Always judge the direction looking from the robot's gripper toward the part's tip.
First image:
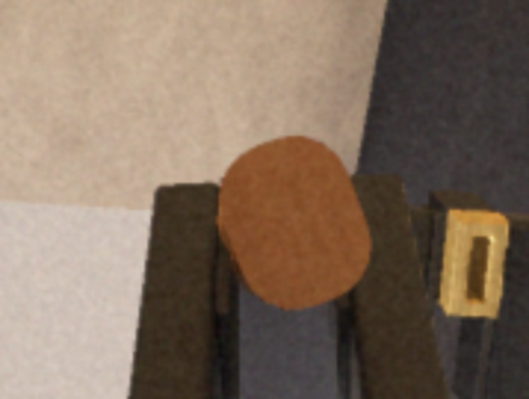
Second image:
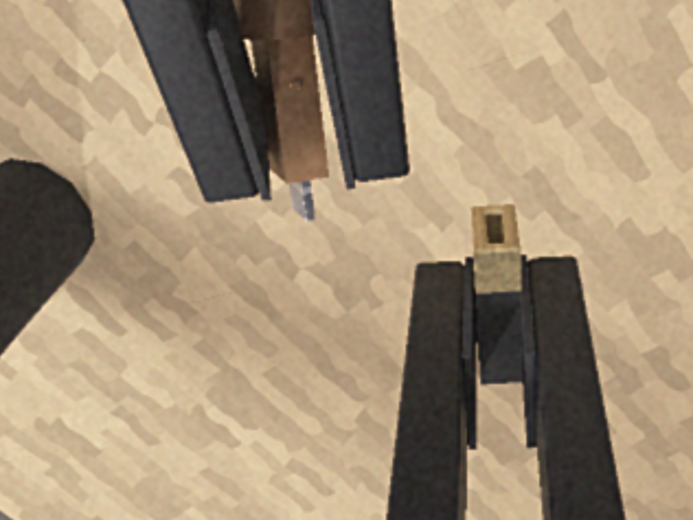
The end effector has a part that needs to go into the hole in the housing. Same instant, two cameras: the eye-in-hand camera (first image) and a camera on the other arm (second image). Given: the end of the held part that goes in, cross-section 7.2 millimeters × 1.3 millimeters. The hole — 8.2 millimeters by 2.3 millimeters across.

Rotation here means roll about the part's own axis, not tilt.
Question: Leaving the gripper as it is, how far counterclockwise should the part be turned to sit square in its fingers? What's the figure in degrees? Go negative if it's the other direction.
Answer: -18

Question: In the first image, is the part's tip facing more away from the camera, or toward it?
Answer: away

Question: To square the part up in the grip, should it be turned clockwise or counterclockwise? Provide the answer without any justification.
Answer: clockwise
